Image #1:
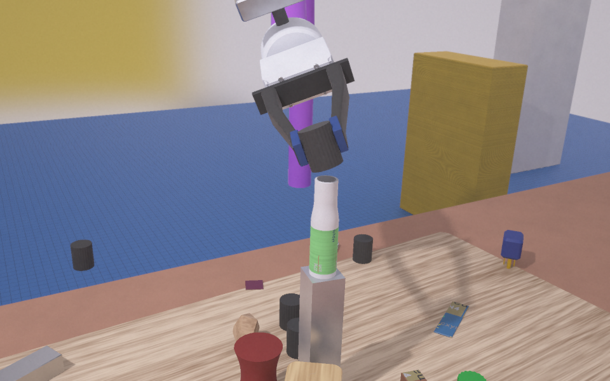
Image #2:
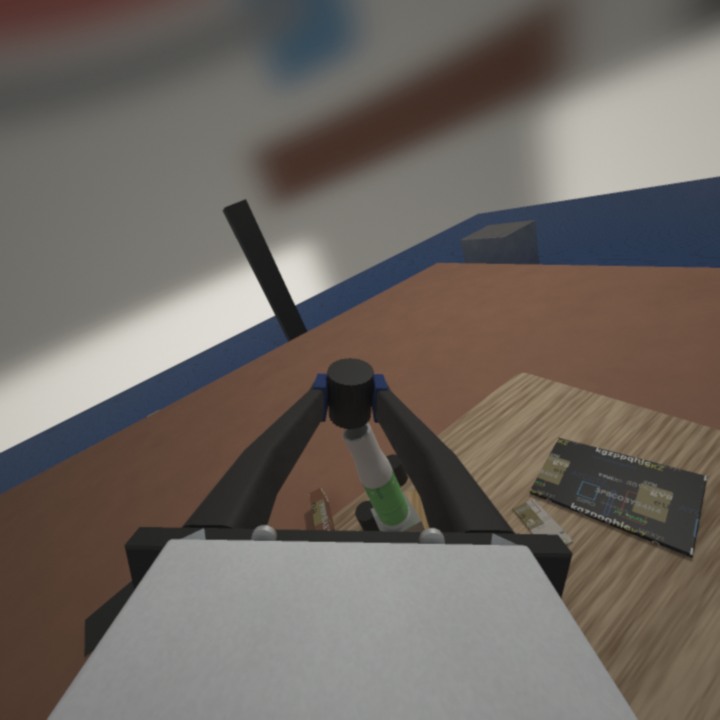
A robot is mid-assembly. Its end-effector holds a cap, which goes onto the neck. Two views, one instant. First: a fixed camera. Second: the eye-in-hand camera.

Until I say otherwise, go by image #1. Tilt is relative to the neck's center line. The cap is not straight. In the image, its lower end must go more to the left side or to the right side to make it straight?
left

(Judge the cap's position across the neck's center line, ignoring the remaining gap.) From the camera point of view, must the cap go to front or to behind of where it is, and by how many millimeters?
To behind, 3 mm

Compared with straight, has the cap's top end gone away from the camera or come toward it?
Away

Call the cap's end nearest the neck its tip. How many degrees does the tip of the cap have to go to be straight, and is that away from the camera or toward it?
5°, away from the camera
